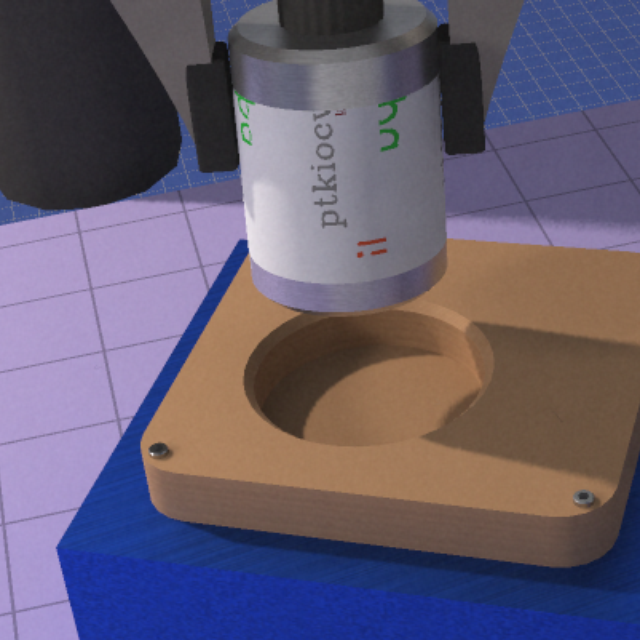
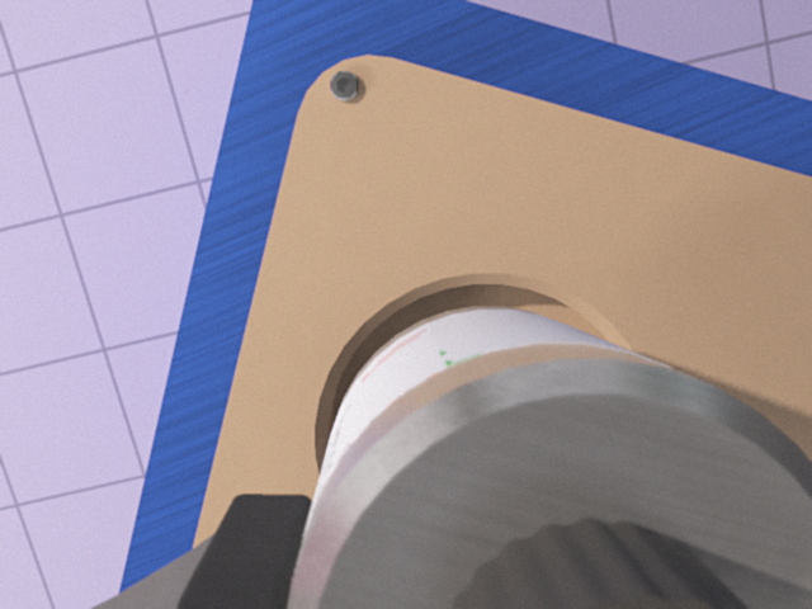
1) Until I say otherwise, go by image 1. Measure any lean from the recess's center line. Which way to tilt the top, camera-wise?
Toward the camera.

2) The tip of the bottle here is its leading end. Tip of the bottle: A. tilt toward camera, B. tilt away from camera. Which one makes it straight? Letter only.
B

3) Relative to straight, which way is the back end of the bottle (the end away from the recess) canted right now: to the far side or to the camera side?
Far side

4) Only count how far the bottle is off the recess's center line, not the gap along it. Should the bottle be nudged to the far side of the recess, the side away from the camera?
No

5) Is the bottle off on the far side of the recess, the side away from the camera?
Yes

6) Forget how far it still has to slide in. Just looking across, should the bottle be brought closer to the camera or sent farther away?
closer

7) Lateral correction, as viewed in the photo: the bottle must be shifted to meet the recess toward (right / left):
Right

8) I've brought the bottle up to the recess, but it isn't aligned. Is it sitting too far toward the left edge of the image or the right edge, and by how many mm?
The left edge, 2 mm

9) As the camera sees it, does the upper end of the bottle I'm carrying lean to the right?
Yes

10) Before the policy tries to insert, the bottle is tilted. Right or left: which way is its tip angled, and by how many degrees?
Left, 2 degrees
